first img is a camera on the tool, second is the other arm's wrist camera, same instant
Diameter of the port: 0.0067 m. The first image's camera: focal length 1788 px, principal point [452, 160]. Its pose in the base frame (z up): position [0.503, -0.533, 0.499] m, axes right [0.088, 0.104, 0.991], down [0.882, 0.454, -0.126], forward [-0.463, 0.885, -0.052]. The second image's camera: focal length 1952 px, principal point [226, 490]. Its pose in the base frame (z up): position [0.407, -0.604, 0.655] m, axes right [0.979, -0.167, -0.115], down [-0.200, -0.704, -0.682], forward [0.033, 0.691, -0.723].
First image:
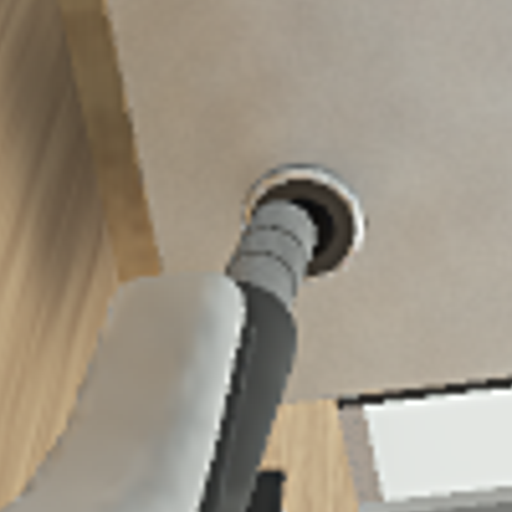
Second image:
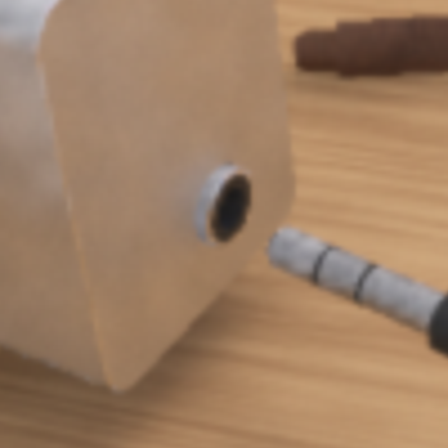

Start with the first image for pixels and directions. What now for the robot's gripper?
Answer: Tilt the gripped connector's rear end 2° right and 5° farther from the camera, pivoting on its leading end. Shift the gripped connector 2 mm right and 3 mm farther from the camera. Then guide it straight in.
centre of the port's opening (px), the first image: [301, 228]
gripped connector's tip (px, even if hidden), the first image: [282, 232]
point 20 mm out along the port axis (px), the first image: [282, 311]
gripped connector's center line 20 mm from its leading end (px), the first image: [253, 299]
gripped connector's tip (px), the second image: [276, 244]
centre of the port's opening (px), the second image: [231, 208]
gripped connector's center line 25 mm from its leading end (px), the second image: [417, 306]
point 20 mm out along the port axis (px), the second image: [346, 246]
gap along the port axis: 10 mm
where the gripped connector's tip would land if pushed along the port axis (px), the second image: [217, 224]
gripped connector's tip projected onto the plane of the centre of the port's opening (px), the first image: [292, 193]
